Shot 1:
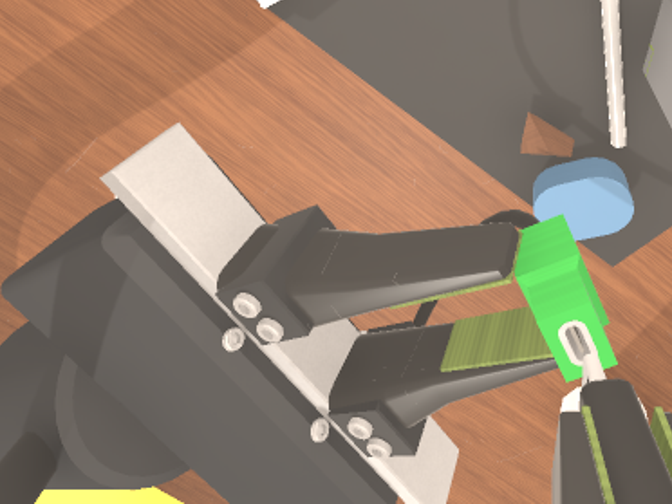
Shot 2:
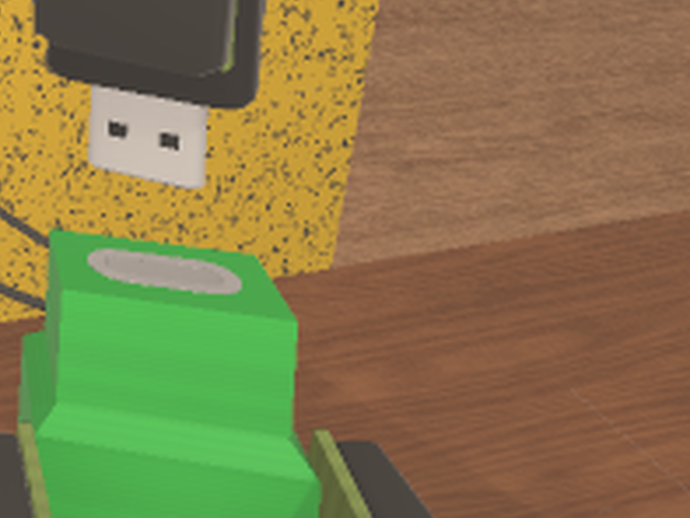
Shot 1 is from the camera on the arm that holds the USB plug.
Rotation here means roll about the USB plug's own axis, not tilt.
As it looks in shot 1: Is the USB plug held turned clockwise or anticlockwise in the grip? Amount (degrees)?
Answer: Anticlockwise, 5°
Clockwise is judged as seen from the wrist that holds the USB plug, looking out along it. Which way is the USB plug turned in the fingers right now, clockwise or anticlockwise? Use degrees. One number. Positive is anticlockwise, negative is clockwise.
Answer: 5
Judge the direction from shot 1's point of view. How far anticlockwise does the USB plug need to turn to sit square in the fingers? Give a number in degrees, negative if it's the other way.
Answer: -5
